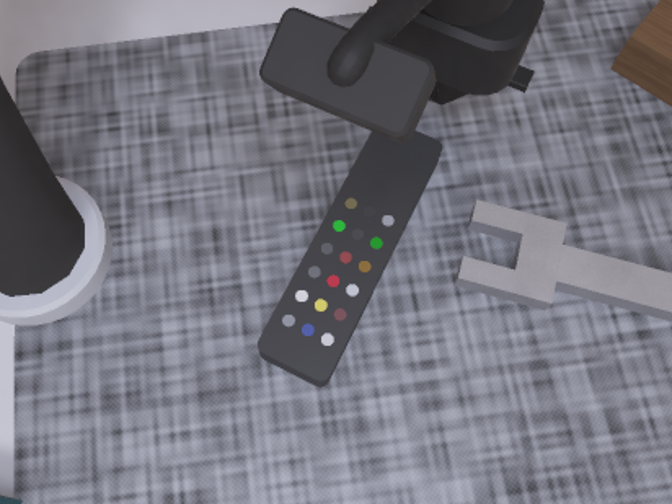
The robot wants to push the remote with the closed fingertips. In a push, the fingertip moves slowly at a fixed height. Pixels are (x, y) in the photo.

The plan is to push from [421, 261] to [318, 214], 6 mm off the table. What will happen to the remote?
It slides, and turns counterclockwise by about 40° (seen from above).
